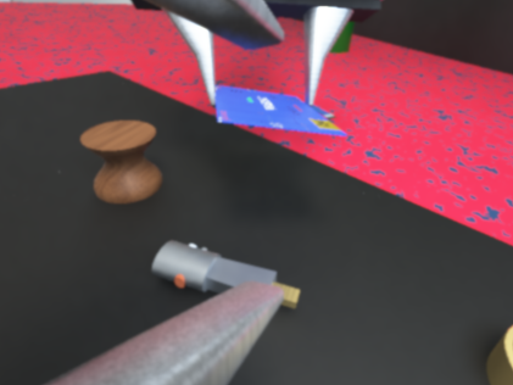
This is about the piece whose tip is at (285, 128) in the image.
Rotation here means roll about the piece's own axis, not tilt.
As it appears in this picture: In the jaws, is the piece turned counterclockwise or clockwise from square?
Clockwise

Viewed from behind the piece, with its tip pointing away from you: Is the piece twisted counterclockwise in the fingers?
Yes

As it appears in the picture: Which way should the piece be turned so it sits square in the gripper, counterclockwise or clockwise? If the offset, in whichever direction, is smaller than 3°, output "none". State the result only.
Counterclockwise
